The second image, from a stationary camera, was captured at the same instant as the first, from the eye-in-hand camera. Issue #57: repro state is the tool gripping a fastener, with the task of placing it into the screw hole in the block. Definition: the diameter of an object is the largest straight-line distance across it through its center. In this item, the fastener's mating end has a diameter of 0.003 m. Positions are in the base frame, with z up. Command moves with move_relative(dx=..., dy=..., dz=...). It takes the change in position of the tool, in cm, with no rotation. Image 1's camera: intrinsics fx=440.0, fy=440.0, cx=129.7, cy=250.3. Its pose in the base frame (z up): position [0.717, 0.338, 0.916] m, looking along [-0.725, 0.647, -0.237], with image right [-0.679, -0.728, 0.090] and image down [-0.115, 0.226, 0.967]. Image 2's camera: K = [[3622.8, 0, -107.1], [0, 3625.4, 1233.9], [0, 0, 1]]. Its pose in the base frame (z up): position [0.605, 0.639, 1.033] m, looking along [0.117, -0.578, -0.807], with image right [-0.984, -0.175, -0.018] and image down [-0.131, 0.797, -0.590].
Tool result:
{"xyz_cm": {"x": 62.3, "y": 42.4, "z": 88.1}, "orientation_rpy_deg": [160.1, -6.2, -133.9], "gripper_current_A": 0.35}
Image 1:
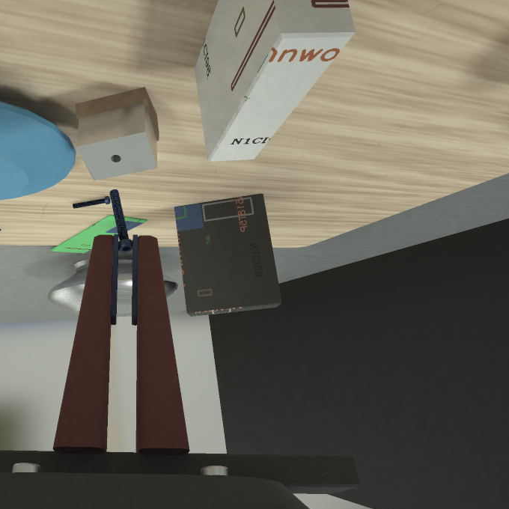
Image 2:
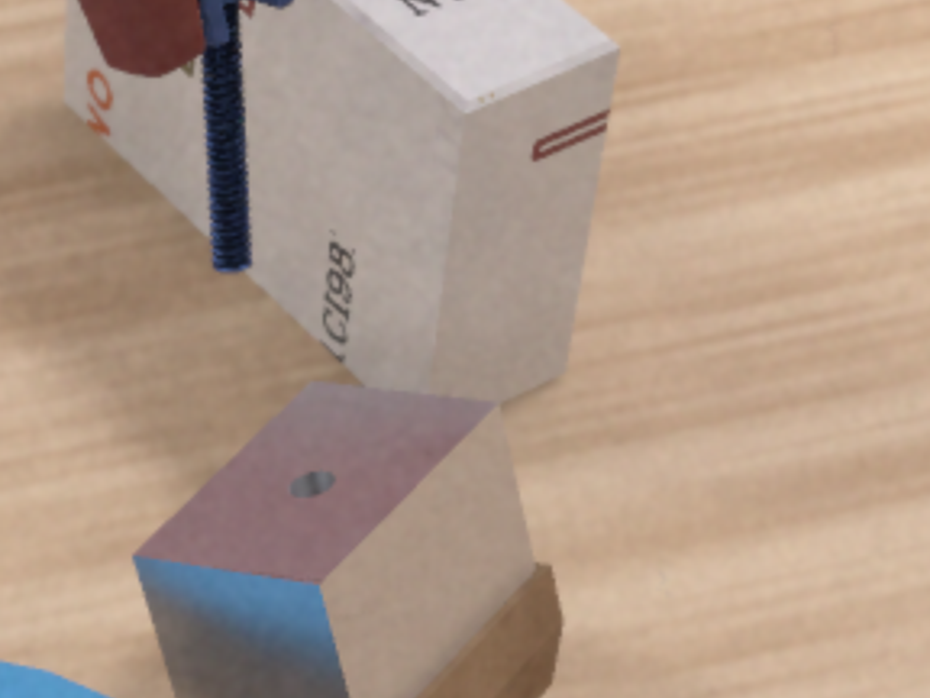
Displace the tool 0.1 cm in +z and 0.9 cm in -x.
move_relative(dx=-0.9, dy=0.0, dz=0.1)

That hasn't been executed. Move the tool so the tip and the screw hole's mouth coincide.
move_relative(dx=-0.7, dy=0.5, dz=-1.6)
